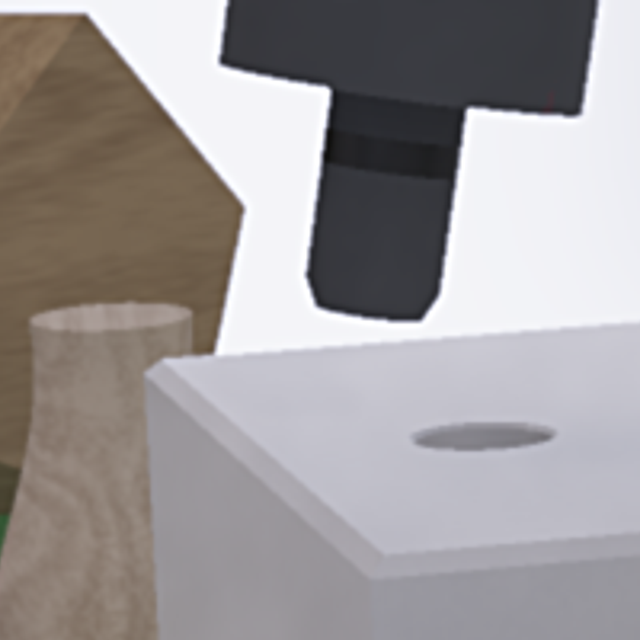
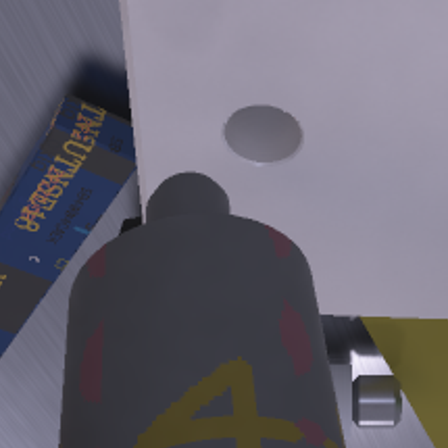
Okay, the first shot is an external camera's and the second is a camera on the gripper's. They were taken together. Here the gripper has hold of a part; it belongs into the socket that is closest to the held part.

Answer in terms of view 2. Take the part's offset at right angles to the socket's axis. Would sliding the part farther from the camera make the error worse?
Yes
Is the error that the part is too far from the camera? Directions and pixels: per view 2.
Yes
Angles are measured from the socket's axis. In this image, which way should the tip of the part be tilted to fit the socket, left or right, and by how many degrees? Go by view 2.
Right, 11 degrees
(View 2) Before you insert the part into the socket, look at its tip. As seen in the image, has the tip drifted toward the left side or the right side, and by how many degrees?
The left side, 11 degrees
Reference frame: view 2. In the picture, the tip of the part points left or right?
left
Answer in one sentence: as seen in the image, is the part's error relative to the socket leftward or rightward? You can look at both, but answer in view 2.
Its error is leftward.
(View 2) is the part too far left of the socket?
yes
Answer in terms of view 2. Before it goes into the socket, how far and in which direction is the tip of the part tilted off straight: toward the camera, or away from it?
3° away from the camera
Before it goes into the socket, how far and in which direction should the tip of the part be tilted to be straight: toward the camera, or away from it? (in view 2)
3° toward the camera
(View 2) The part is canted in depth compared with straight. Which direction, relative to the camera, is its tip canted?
Away from the camera
